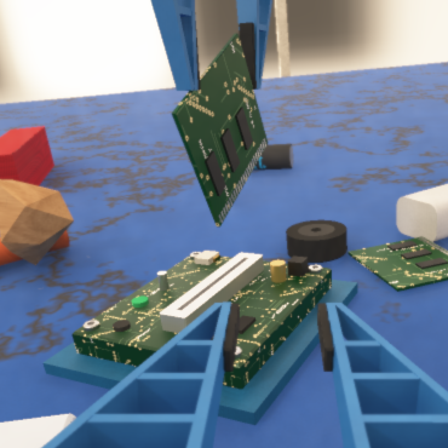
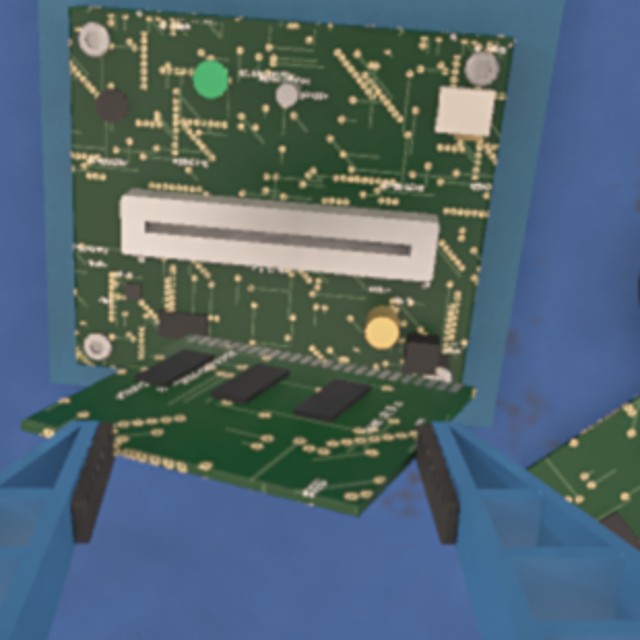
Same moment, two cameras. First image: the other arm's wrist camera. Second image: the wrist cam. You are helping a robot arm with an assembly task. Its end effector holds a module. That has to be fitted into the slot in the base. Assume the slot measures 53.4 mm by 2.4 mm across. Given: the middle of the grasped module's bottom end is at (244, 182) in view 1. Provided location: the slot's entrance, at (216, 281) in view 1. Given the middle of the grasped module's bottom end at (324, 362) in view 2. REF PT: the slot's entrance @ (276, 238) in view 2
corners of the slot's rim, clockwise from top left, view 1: (176, 309), (244, 257), (249, 257), (181, 310)
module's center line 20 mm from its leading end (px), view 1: (229, 137)
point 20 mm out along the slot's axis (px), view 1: (209, 235)
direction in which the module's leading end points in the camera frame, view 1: [0.22, 0.66, 0.72]
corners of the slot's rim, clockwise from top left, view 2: (144, 220), (412, 244), (410, 256), (144, 232)
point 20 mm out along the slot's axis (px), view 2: (264, 265)
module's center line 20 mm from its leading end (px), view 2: (267, 401)
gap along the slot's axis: 37.9 mm
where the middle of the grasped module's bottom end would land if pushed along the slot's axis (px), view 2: (336, 296)
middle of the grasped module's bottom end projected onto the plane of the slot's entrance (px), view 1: (253, 272)

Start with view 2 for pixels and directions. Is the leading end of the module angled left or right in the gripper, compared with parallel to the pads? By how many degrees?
right, 29°

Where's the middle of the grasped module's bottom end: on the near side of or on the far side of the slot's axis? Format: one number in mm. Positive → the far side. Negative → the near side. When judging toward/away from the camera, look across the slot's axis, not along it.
7.9

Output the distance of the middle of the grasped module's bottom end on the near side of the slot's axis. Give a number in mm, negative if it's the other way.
-7.9

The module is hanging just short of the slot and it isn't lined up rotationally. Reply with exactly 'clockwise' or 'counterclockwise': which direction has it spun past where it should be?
counterclockwise

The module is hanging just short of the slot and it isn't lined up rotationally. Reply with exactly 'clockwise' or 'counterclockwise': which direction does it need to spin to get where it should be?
clockwise
